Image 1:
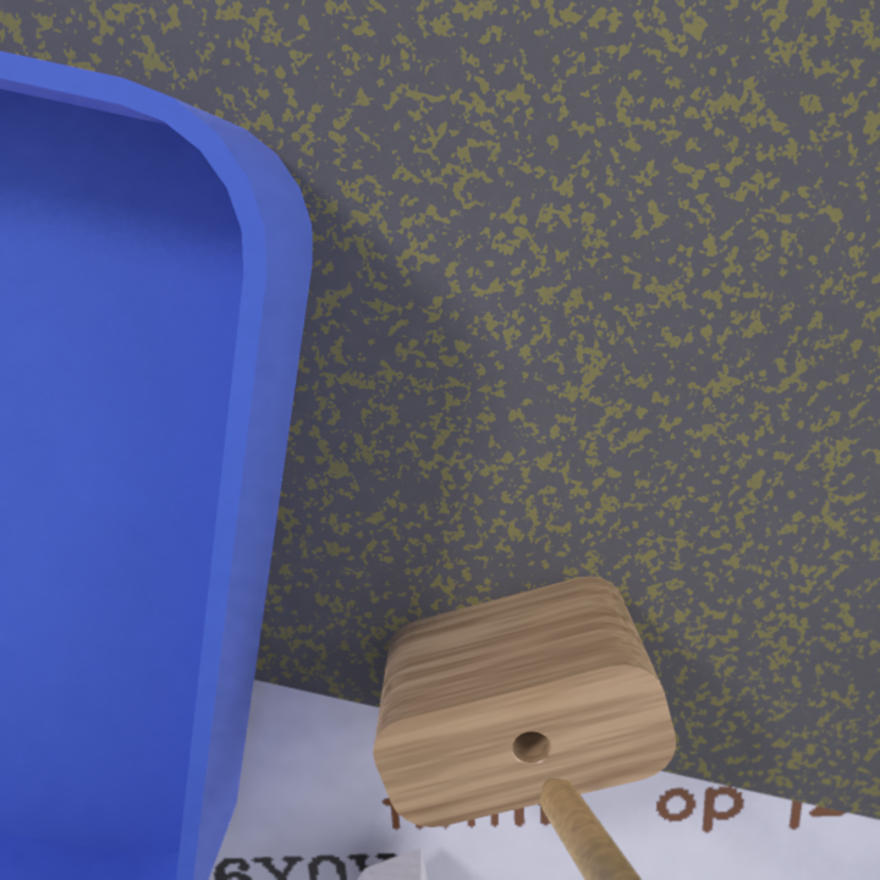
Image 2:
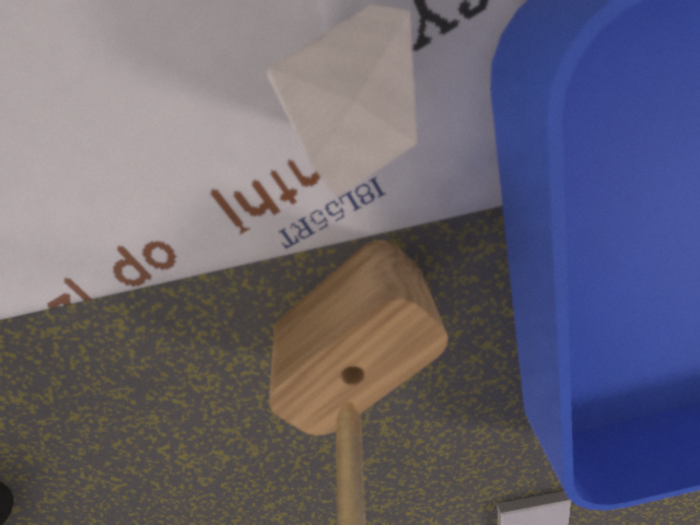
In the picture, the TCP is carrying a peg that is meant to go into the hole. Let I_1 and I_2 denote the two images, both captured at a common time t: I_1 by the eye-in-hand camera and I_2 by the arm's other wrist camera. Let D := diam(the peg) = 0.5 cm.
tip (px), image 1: (551, 786)
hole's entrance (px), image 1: (531, 748)
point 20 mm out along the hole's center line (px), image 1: (549, 872)
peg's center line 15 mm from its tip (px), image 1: (596, 854)
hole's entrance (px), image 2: (352, 376)
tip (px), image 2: (348, 404)
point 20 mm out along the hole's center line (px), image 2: (362, 454)
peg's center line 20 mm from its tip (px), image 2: (351, 511)
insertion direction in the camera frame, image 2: [-0.08, -0.51, 0.86]
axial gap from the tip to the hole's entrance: 7 mm
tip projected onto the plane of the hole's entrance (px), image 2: (345, 379)
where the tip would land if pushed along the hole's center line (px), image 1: (544, 747)

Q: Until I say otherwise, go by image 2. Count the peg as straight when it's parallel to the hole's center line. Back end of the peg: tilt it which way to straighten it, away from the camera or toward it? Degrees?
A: Toward the camera, 19°

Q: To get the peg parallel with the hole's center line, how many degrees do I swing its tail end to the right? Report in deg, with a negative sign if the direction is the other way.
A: 5

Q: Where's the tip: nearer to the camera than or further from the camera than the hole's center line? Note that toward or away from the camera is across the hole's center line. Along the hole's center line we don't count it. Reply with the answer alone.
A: further

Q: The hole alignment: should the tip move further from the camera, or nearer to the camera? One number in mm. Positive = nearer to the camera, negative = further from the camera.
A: 1
